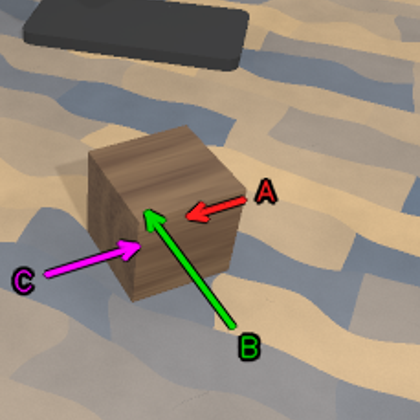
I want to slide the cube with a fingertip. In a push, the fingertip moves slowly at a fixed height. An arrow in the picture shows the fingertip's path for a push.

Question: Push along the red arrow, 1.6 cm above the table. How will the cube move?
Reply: It slides along with almost no turn.
